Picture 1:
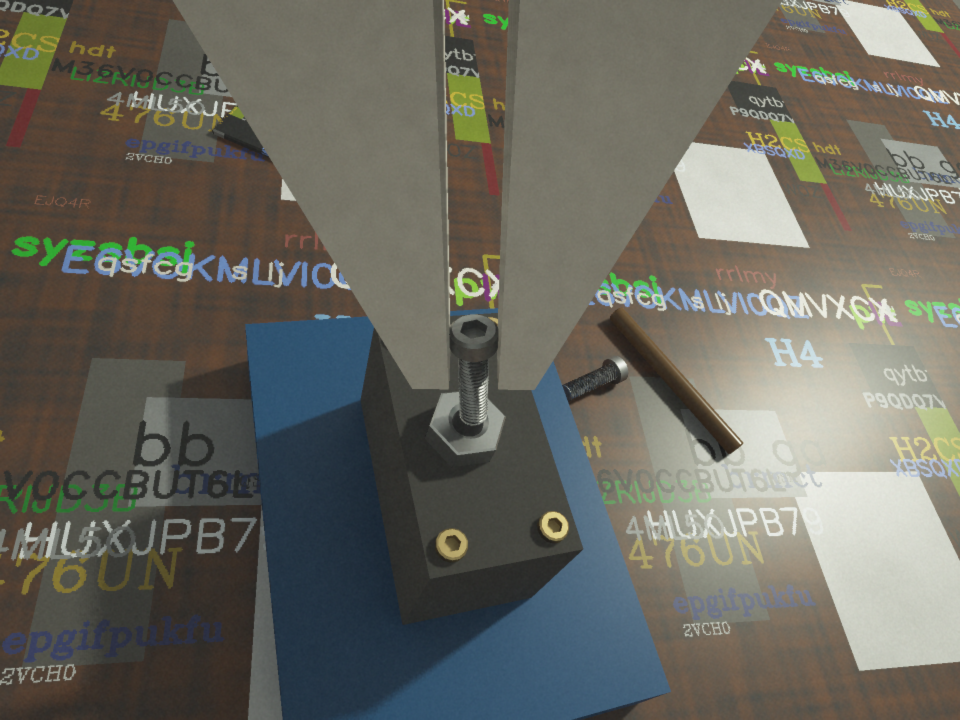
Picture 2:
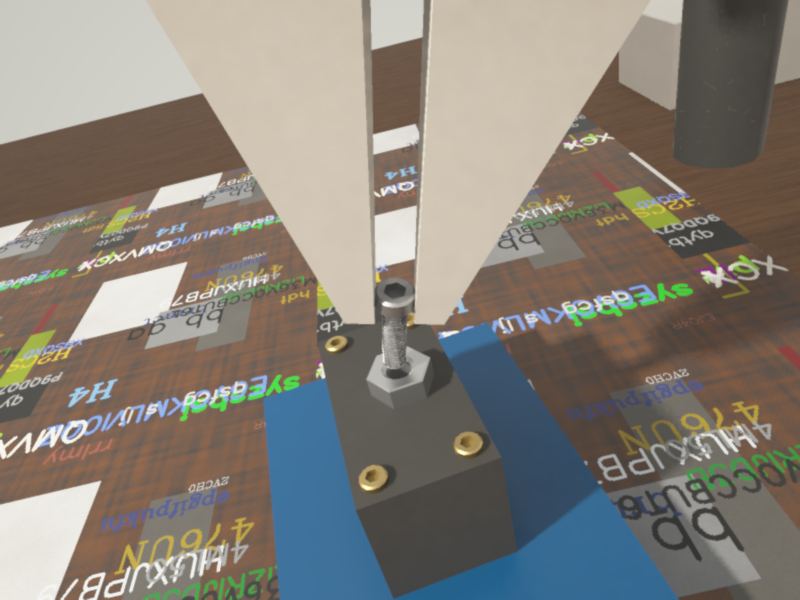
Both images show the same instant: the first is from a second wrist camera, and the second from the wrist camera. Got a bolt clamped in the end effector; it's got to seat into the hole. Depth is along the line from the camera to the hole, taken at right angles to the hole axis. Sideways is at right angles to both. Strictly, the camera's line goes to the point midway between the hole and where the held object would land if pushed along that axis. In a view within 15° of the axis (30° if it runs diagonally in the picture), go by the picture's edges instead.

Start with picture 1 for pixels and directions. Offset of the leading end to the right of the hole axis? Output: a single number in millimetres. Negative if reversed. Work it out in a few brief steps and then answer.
Leading end at (473, 415), hole at (468, 420)
Gap along the axis ≈ 2.3 mm
Pushed straight in, it lands at (470, 420)
Its miss has a component of 1.9 px right
Scale that way ≈ 4.69 px/mm
Offset = 1.9 / 4.69 = 0.4 mm
Final answer: 0.4
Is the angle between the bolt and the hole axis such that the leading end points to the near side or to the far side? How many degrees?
near side, 5 deg
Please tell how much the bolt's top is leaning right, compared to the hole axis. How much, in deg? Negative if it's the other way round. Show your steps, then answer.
Leading end at (473, 415)
20 mm back along its center line: (473, 347)
If it were straight, that would be at (497, 364)
The difference has a component of 28.1 px left
At about 5.29 px/mm, that's 28.1 / 5.29 = 5.3 mm
Its top leans asin(5.3 / 20) = 15° that way, so its leading end points right
Final answer: -15
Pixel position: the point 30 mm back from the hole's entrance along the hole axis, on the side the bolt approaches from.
(505, 340)
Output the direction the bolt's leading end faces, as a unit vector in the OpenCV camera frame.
[-0.01, 0.70, 0.71]
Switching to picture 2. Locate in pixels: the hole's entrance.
(398, 367)
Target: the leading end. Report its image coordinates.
(394, 360)
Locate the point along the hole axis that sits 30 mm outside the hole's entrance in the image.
(370, 269)
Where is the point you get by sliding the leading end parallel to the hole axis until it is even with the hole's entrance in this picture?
(396, 367)
